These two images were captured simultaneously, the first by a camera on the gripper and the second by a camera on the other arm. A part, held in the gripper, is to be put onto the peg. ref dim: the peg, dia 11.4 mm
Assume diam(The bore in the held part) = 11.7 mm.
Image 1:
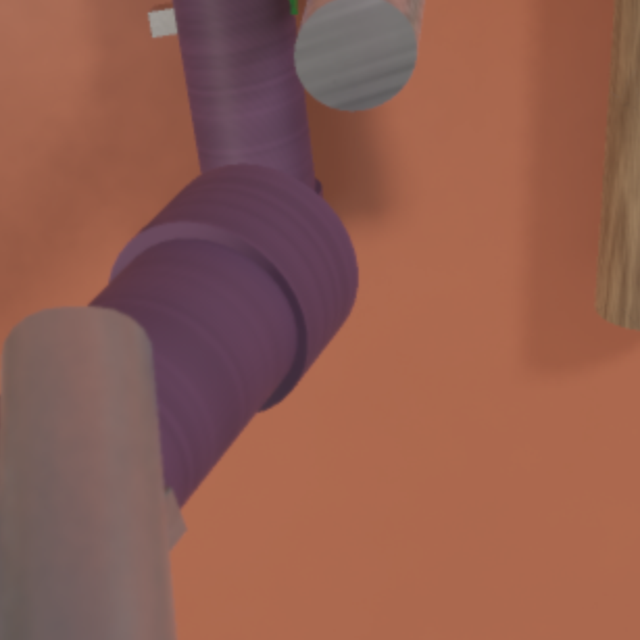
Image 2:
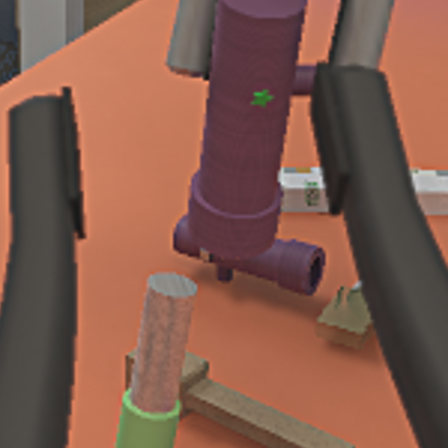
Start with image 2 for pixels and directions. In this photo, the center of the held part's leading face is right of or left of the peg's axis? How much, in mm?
Right, 10.5 mm
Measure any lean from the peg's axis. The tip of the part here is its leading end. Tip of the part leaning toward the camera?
No
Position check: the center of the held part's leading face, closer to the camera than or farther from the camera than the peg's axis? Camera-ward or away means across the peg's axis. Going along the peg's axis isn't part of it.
Closer
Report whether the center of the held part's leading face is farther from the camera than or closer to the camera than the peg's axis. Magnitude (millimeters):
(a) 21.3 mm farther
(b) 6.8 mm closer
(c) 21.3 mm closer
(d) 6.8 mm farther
b
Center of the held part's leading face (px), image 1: (259, 261)
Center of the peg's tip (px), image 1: (355, 54)
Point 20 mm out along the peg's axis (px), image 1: (333, 158)
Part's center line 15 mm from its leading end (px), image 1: (185, 344)
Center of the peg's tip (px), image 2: (172, 284)
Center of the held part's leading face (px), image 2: (231, 229)
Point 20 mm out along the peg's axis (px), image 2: (186, 204)
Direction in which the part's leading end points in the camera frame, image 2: [-0.02, 0.83, 0.56]
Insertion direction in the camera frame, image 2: [-0.12, 0.94, 0.31]
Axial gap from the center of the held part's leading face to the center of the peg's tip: 19.3 mm
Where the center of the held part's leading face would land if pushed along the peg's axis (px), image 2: (216, 308)
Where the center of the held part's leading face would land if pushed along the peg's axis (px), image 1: (285, 158)
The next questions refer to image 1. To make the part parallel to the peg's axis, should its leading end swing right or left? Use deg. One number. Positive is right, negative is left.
-17
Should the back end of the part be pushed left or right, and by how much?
Right, 17°
